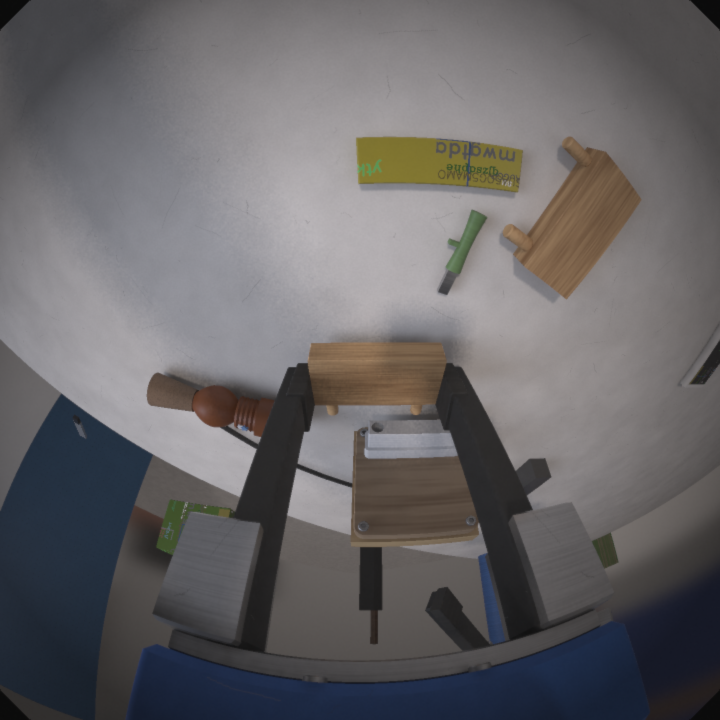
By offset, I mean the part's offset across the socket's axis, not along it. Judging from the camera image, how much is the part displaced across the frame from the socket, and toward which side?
26 mm toward the left
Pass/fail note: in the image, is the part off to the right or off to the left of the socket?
Off to the left
